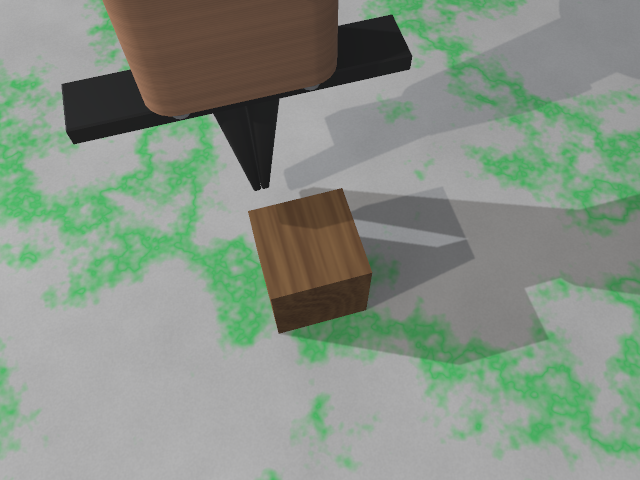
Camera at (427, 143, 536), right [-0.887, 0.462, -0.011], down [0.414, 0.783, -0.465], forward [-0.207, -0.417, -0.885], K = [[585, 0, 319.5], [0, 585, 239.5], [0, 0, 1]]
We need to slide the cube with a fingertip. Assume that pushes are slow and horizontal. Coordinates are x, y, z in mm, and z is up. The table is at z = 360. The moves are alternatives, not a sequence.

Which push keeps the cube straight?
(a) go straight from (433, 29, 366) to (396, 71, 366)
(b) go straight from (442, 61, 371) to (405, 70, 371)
(b)
